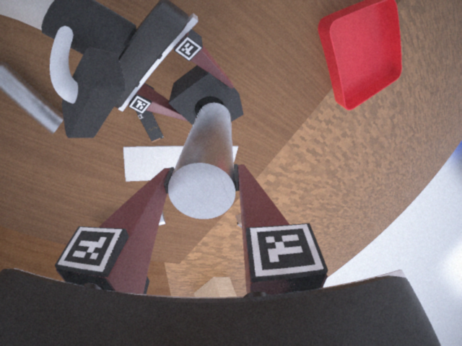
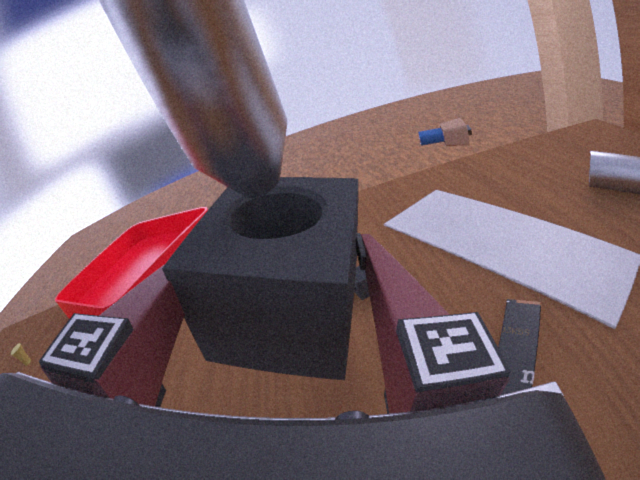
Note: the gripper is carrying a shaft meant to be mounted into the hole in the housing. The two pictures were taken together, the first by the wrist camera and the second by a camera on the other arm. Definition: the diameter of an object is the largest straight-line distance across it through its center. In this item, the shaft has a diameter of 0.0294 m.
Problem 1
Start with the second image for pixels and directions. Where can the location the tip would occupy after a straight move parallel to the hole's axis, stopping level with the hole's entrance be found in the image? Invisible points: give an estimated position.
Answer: x=262, y=206
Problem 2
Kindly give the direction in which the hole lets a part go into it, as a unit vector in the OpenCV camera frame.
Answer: [0.04, 0.82, 0.57]
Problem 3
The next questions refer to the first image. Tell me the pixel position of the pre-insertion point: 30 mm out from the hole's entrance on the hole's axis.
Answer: x=210, y=129
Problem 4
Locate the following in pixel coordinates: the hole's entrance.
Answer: x=209, y=110
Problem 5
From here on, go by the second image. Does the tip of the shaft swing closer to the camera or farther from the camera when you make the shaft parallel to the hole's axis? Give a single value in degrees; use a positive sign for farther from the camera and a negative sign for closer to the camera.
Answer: -15
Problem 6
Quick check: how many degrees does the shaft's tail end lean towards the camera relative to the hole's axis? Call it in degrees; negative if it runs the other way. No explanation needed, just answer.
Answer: +15
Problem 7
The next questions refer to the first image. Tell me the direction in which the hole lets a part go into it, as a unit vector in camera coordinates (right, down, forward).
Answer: [-0.08, -0.76, 0.65]
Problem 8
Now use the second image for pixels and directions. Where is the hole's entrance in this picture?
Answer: x=275, y=208
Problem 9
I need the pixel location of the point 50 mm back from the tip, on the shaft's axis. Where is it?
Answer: x=187, y=31
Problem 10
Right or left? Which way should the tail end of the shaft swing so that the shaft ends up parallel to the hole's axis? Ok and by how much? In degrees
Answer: Right, 14 degrees
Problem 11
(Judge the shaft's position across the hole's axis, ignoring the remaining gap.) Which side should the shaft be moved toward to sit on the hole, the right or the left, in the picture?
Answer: right
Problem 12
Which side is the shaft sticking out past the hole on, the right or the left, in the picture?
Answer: left
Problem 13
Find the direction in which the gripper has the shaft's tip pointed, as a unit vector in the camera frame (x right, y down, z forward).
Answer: [0.23, 0.60, 0.77]
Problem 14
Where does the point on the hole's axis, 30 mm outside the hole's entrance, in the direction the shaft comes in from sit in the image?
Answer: x=263, y=115
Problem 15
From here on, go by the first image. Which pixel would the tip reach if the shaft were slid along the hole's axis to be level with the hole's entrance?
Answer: x=214, y=108
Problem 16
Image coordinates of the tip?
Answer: x=214, y=114
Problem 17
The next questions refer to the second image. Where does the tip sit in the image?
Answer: x=259, y=181
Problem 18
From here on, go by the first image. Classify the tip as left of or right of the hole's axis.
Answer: Right
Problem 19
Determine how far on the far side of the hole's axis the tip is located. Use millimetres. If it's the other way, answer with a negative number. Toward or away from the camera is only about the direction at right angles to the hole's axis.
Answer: -1
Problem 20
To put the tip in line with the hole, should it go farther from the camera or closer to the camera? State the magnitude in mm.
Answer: Farther, 1 mm
